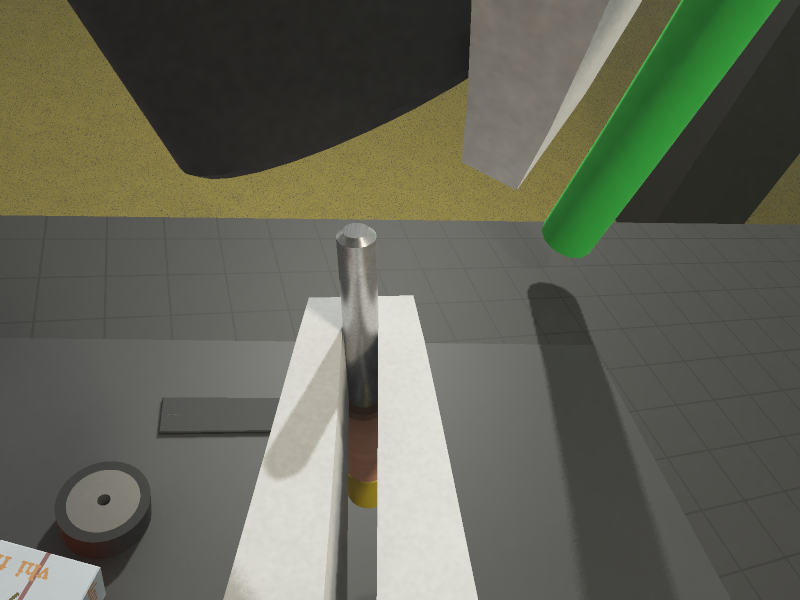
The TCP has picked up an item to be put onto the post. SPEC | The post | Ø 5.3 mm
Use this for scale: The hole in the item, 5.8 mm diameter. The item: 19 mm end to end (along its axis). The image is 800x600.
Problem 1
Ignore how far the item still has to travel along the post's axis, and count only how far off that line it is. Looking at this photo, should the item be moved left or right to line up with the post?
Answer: It should be moved left.
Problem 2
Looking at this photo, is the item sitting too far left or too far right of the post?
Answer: It's sitting too far right.
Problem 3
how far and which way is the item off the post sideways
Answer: 2 mm right
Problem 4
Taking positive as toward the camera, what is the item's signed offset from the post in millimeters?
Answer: +3 mm
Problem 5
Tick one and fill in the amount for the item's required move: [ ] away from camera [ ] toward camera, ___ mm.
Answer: Away from camera, 3 mm
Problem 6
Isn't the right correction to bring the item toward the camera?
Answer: No
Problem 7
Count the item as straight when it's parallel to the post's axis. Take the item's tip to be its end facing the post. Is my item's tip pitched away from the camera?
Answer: No.
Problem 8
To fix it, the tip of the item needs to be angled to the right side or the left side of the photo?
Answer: It needs to be angled to the left side.
